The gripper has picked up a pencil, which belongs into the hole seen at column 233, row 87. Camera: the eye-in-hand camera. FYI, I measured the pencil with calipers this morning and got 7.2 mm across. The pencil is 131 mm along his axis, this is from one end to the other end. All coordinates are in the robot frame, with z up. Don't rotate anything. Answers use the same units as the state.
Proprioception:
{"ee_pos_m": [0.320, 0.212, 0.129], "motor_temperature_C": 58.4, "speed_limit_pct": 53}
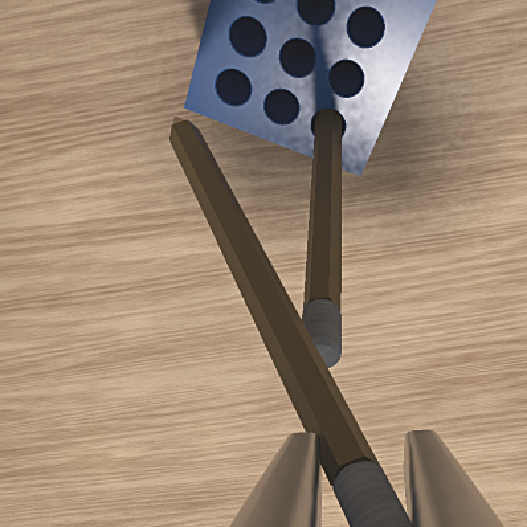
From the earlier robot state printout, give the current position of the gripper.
[0.320, 0.212, 0.129]
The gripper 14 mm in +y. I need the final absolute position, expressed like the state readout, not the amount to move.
[0.320, 0.226, 0.129]
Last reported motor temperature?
58.4 C
